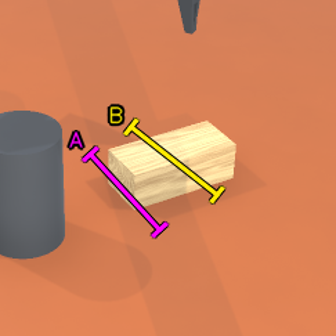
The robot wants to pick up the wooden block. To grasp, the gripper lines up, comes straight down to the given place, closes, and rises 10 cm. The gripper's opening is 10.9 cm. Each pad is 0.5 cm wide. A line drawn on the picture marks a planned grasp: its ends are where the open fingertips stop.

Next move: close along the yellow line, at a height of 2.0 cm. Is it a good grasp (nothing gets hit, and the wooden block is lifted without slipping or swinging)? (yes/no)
yes
